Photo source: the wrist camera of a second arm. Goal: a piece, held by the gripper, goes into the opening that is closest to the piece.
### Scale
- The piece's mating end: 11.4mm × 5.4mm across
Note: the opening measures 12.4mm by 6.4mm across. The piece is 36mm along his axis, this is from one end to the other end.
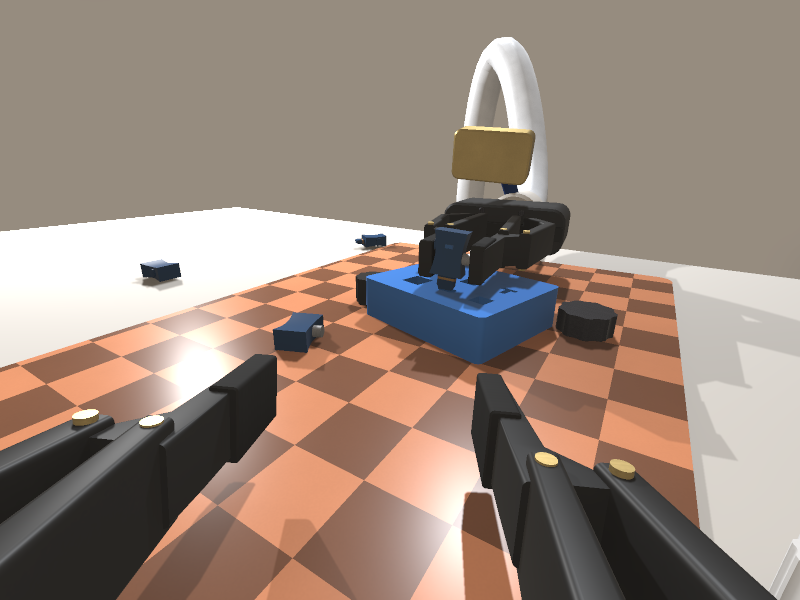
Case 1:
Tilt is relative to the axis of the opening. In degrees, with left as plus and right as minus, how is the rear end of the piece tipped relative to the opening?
-5.1°
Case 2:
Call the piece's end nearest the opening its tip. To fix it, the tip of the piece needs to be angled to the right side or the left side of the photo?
It needs to be angled to the right side.
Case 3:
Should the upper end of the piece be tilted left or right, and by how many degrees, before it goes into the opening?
Left, 5.1 degrees
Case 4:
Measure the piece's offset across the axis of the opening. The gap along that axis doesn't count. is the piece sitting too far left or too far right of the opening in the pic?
too far left
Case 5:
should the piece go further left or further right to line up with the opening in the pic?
further right
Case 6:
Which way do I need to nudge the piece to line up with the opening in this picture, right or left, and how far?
Right, 1 mm
